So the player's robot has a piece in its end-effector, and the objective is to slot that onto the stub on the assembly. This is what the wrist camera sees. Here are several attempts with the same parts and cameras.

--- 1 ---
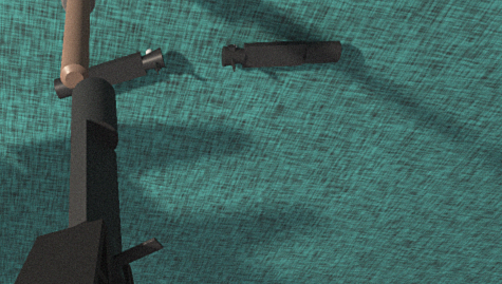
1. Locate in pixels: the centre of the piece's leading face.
(93,95)

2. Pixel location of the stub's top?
(74,79)

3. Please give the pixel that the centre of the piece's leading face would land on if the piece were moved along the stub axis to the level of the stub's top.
(93,85)

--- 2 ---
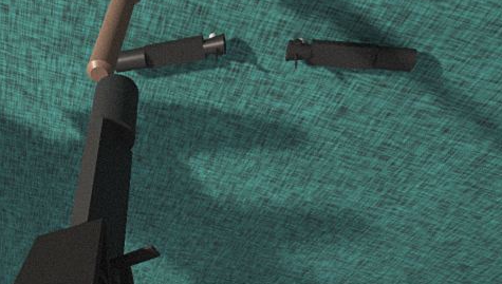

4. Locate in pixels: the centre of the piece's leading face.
(117,92)

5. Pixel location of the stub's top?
(99,74)

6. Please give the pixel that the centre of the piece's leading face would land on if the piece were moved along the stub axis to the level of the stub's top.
(123,70)

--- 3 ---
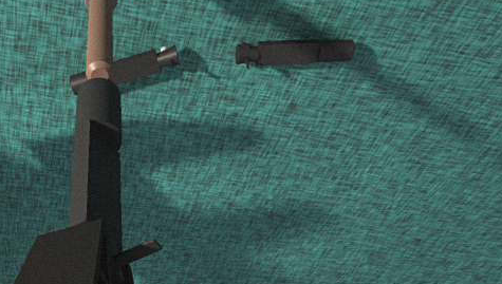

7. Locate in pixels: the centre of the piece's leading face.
(99,96)

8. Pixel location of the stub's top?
(99,76)

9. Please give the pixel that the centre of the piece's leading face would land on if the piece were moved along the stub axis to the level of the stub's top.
(99,76)

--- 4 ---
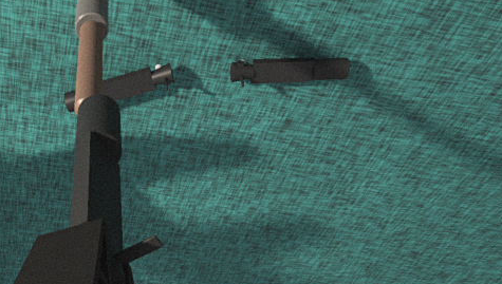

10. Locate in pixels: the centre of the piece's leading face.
(98,113)

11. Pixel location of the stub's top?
(88,112)

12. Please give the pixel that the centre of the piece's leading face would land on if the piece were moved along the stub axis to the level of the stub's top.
(99,109)
